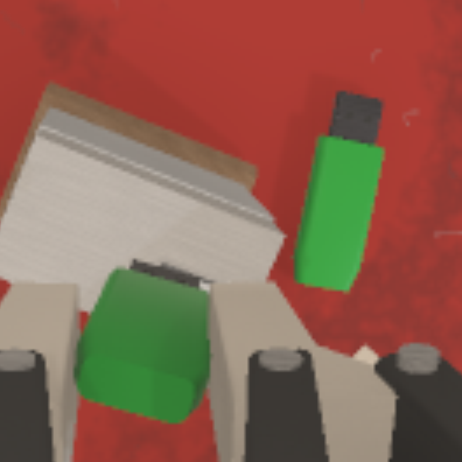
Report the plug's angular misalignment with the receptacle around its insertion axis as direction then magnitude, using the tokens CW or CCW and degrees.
CCW 7
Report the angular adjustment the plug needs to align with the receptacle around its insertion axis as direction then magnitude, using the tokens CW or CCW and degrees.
CW 7
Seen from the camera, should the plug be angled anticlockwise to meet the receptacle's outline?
No
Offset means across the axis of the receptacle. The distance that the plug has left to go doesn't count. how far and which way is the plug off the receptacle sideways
6 mm left
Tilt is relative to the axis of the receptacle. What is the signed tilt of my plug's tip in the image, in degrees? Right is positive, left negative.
8°
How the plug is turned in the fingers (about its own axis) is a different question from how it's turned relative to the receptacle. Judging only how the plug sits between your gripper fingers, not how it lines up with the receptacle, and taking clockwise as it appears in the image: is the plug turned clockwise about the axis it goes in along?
Yes
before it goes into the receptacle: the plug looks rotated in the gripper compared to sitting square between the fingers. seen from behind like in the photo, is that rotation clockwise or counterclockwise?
clockwise
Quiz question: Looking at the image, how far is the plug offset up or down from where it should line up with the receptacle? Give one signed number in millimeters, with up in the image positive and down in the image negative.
+6 mm
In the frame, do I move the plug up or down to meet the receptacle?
down
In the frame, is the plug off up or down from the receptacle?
up
